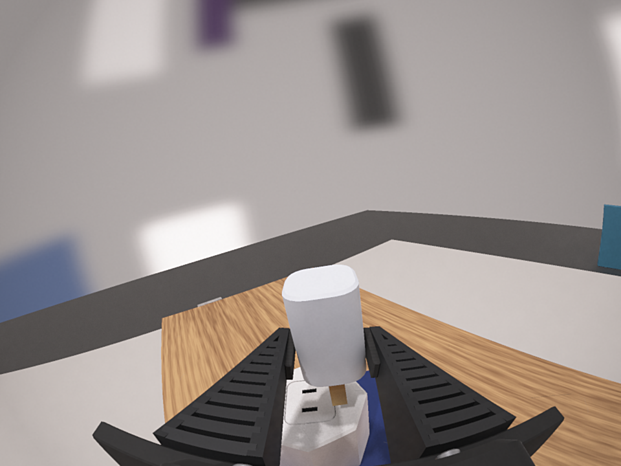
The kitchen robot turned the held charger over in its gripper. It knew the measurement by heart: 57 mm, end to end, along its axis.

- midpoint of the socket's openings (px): (309, 400)
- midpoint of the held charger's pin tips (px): (339, 393)
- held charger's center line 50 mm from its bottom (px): (322, 298)
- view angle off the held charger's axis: 41°
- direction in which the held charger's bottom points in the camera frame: [0.16, 0.96, 0.22]
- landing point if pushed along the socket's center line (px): (341, 408)
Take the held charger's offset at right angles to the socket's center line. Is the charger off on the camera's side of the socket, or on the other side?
the camera's side
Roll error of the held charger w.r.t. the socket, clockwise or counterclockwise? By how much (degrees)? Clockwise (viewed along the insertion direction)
clockwise, 2°
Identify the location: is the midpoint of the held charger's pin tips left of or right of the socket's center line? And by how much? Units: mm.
right, 14.0 mm
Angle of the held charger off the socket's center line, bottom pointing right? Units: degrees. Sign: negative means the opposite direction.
0
